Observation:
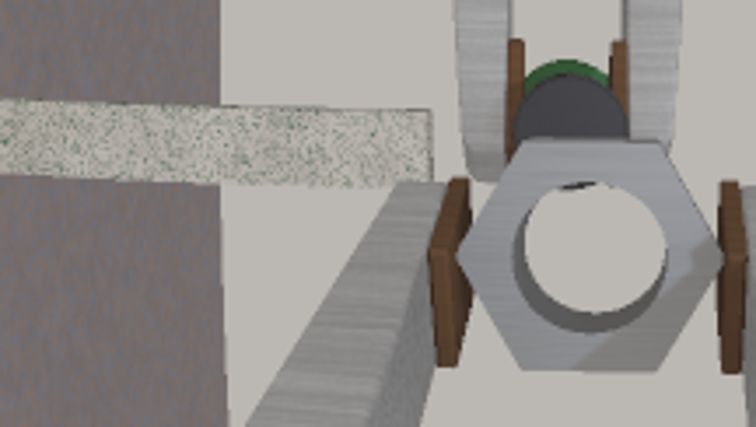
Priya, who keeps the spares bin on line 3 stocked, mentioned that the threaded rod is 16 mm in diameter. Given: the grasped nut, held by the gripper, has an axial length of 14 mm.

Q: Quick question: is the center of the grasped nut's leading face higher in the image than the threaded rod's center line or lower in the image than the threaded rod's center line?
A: lower
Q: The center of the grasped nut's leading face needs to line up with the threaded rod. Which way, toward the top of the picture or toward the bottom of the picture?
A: up
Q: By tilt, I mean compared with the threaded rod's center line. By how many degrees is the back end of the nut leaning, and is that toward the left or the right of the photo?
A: 5°, toward the left.
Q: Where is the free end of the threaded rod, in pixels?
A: (571, 133)
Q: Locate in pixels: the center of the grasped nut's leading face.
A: (595, 243)
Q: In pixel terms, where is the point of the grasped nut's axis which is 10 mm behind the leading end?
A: (591, 254)
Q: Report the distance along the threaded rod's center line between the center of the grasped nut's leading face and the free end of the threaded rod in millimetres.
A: Hard to tell when looking along the axis: probably 4 to 22 mm. A look from the side would help.
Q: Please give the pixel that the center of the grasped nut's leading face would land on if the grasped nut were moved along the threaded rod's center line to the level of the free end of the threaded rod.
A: (590, 225)
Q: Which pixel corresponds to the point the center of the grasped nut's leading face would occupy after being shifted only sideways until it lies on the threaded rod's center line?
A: (573, 141)
